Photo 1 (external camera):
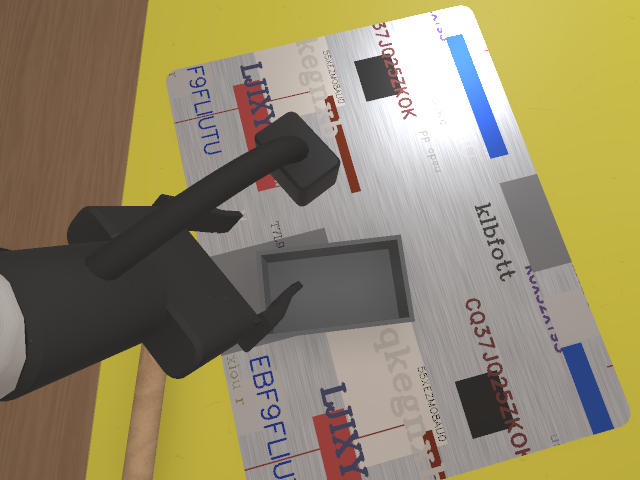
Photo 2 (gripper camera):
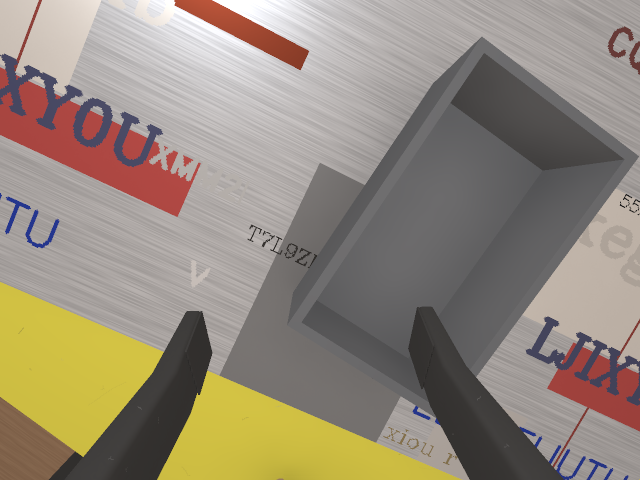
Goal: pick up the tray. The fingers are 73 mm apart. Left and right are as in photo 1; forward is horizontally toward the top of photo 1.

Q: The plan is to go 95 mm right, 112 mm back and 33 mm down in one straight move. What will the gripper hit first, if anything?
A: The tray
